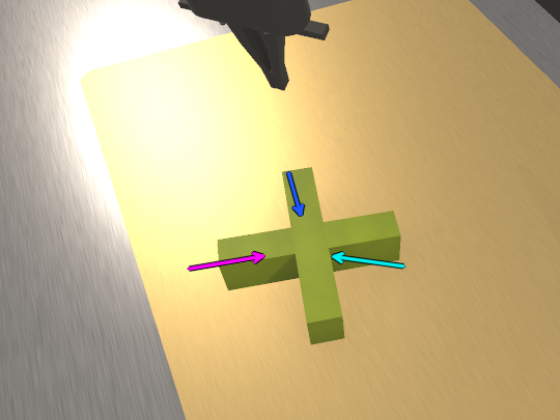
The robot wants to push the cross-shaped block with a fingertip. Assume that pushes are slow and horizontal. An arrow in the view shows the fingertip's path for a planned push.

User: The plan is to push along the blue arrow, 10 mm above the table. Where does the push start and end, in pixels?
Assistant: From (288, 173) to (300, 214)

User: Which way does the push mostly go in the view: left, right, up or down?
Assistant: down

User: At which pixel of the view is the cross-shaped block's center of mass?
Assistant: (311, 250)

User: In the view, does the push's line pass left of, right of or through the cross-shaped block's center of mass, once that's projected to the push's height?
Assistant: Through it

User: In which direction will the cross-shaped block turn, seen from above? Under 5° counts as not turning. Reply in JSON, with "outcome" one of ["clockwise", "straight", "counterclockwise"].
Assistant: {"outcome": "straight"}
